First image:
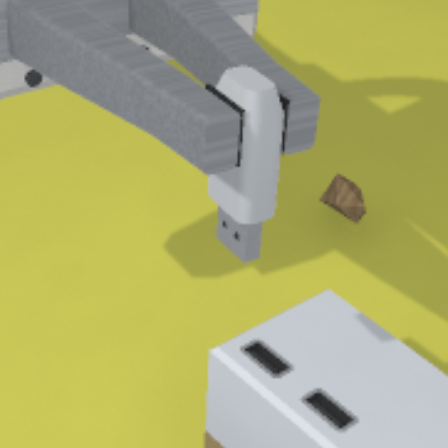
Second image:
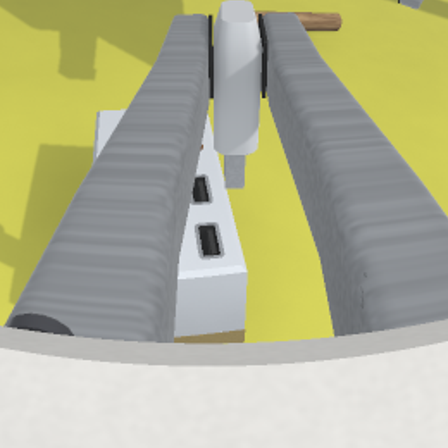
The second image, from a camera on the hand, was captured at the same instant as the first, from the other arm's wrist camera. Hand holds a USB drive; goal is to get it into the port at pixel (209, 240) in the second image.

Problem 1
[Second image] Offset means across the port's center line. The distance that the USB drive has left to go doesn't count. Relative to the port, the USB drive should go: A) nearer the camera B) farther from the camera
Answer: B

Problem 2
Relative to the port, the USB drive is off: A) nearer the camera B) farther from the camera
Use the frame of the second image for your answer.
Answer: A

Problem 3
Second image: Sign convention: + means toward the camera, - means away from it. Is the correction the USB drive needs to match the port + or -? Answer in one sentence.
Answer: The correction is -.

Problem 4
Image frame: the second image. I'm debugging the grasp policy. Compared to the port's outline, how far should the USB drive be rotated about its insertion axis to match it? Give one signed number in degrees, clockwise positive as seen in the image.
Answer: -8°

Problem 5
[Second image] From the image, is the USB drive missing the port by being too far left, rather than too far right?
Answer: No

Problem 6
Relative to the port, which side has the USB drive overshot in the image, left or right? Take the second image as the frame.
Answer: Right

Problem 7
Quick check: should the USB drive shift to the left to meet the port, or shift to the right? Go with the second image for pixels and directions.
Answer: It should shift to the left.
